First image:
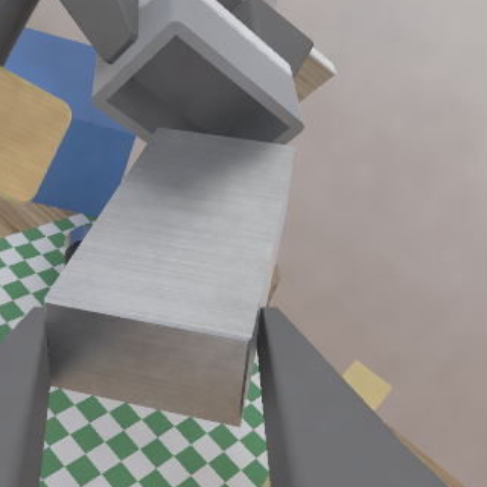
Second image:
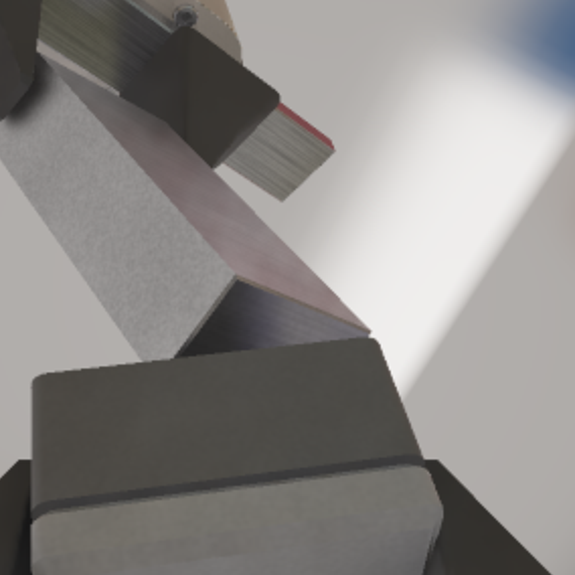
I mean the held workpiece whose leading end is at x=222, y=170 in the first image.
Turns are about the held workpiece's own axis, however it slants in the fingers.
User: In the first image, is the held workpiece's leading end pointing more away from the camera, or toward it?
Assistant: away
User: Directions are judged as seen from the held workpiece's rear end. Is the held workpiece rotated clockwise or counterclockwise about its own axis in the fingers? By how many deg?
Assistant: clockwise, 2°
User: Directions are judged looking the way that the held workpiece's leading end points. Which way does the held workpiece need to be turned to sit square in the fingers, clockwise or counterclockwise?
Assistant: counterclockwise
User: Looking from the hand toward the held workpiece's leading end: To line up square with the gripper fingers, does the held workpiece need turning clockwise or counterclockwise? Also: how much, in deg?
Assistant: counterclockwise, 2°
